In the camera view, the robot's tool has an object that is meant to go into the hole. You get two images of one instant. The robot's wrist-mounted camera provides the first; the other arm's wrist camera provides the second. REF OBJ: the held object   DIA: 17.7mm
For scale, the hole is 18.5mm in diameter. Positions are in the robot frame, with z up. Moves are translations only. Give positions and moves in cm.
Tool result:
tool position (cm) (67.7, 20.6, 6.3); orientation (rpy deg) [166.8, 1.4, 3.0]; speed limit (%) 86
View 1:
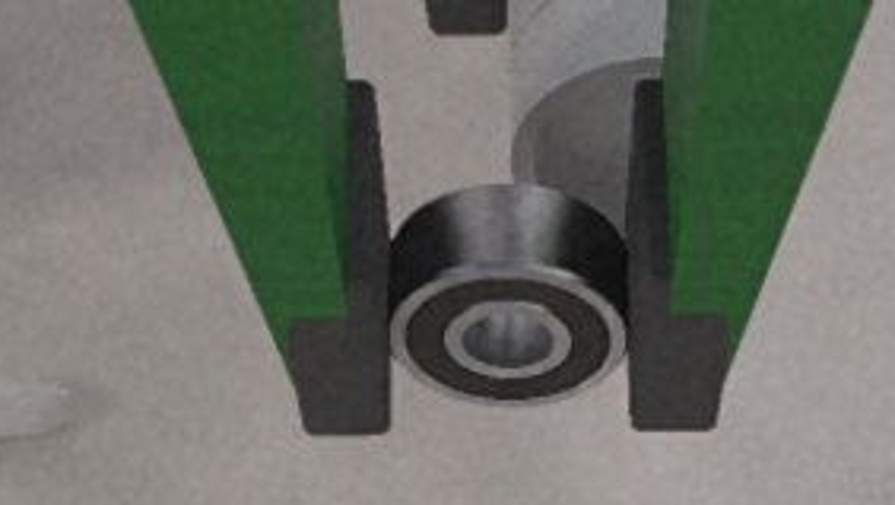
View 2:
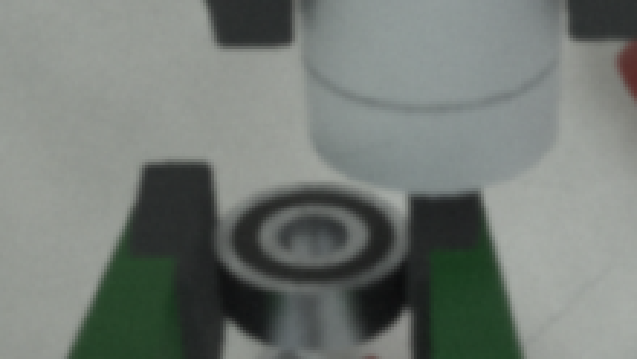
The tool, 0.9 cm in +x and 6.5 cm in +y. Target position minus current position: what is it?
(0.9, 6.5, 0.0)
